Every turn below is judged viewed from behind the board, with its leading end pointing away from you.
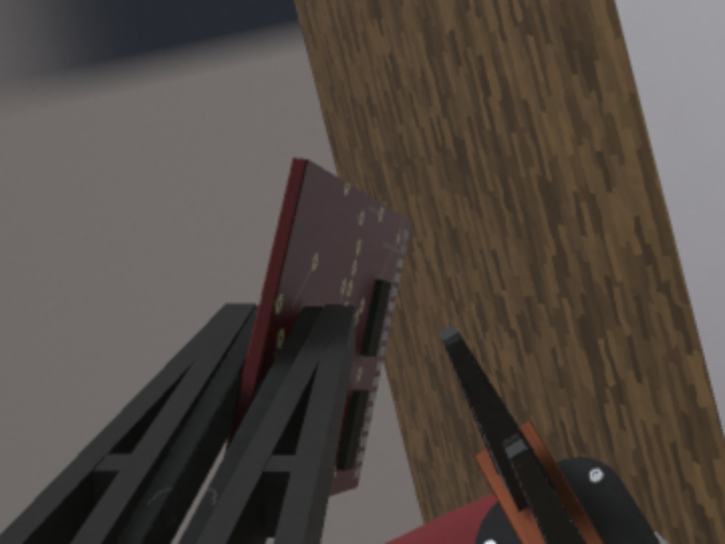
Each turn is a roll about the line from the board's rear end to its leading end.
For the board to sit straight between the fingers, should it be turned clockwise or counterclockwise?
counterclockwise
